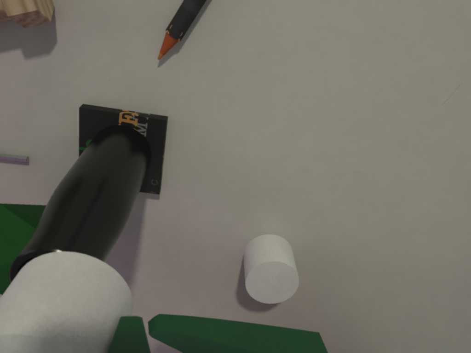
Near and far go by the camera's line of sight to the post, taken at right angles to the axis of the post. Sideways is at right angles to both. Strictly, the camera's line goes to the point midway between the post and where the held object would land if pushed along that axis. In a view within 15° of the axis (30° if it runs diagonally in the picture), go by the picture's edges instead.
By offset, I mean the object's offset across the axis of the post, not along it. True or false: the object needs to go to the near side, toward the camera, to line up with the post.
False
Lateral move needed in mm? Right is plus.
-8.0 mm
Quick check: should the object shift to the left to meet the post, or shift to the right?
It should shift to the left.
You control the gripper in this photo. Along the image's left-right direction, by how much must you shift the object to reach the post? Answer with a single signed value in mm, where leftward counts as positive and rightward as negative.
+8.0 mm
